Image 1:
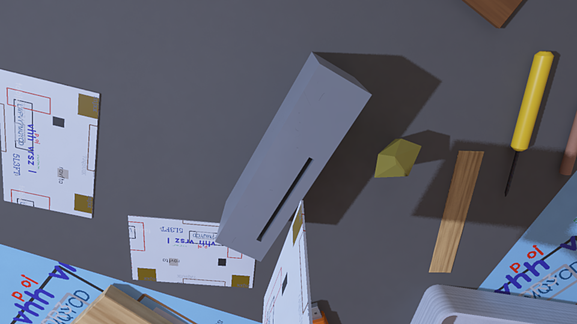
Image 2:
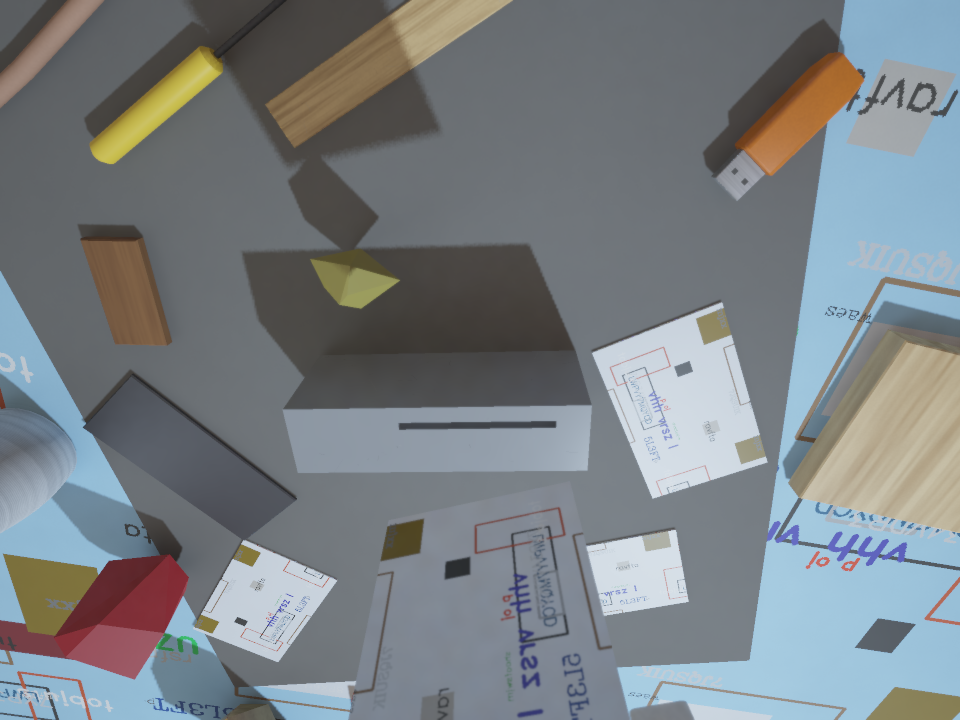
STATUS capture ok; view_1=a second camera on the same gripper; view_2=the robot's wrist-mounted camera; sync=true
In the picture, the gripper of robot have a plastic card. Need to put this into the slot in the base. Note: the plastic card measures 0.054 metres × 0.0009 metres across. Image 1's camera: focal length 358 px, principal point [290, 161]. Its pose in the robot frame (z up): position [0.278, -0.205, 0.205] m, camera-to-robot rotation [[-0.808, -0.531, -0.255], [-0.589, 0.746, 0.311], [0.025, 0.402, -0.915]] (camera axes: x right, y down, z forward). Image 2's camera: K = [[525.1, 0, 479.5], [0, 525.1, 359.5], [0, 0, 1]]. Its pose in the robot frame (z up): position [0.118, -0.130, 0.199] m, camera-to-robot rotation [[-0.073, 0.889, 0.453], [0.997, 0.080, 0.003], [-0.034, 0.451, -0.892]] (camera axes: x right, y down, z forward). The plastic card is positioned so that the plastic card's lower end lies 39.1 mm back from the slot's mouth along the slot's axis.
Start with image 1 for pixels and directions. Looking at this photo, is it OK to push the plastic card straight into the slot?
No. Swing the plastic card's back end 3° nearer to the camera, pivoting on its tip. Twist it 13° clockwise, as seen from its back end. Move the plastic card 1.0 mm to the right and 1.6 mm nearer to the camera. Then push it straight in.
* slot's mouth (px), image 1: [283, 201]
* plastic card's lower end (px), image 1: [282, 252]
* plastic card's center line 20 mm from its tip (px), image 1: [281, 288]
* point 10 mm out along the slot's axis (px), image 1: [283, 212]
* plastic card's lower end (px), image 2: [478, 501]
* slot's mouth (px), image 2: [476, 425]
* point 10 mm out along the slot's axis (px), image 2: [475, 442]
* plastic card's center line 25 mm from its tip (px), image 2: [478, 571]
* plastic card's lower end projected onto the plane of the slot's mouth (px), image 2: [482, 425]
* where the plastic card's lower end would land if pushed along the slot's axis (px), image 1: [281, 204]
